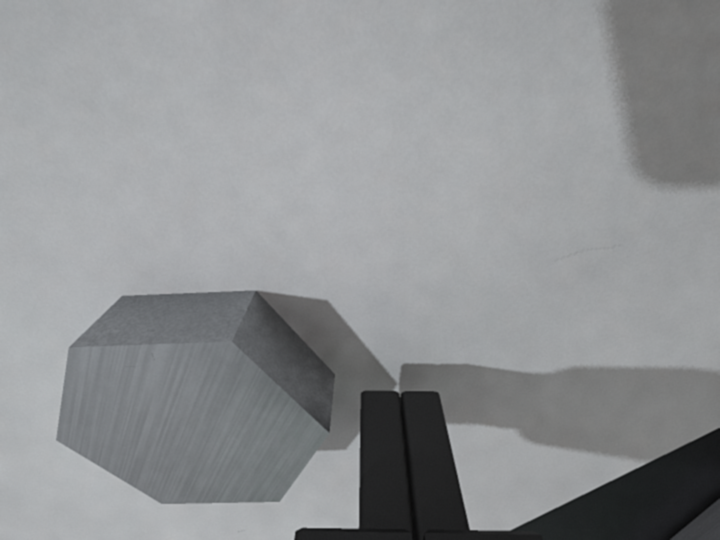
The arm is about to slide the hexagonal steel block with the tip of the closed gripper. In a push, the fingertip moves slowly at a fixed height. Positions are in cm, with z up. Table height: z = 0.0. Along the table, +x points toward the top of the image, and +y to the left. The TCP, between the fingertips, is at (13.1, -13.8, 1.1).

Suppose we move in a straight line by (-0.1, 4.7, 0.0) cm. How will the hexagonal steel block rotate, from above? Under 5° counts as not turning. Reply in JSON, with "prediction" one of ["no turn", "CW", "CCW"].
{"prediction": "no turn"}

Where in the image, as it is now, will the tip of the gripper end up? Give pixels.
(226, 410)

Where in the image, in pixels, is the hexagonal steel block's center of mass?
(205, 404)
